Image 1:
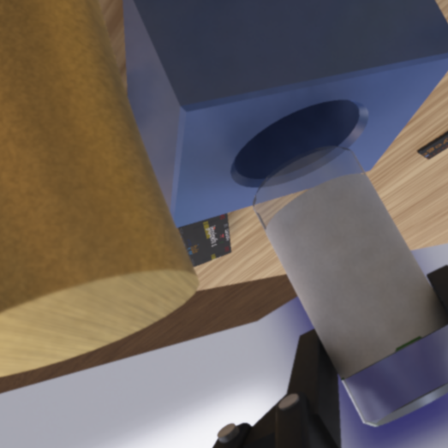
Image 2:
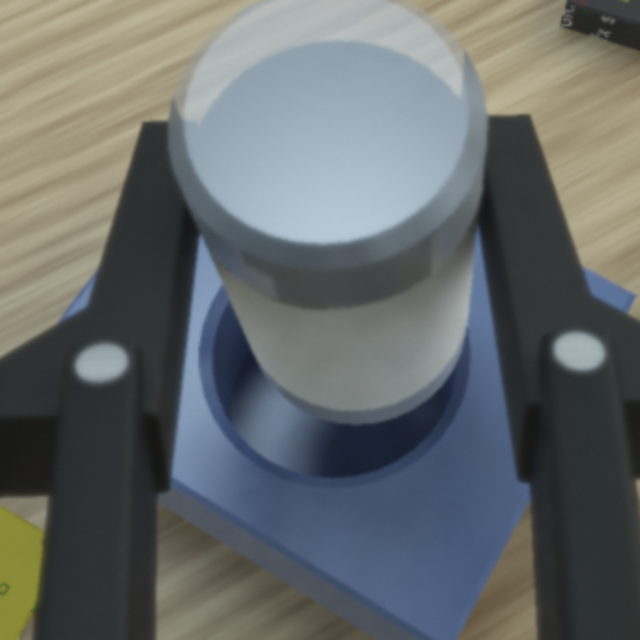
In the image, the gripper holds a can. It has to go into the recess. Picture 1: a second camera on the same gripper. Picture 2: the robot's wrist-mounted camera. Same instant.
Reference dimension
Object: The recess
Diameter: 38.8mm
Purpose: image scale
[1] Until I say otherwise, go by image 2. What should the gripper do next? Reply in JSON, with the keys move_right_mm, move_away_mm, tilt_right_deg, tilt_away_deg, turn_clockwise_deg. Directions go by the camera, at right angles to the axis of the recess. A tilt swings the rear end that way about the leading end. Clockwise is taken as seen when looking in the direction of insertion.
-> {"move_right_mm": -3.7, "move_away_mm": -2.6, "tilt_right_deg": 3, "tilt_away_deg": 2, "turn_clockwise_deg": 0}
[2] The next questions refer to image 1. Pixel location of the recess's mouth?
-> (300,147)
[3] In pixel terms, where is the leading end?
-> (301,177)
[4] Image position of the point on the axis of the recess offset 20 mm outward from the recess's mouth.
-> (330,209)
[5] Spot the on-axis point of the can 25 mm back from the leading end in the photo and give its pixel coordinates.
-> (342,251)
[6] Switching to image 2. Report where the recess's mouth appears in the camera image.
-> (334,350)
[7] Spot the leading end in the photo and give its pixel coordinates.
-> (358,320)
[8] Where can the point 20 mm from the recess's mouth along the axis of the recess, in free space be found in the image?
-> (333,307)
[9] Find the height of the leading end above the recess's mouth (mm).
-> 7
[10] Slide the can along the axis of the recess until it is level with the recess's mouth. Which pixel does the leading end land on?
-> (358,334)
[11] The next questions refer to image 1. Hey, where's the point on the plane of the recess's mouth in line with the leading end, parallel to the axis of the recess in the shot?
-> (291,156)
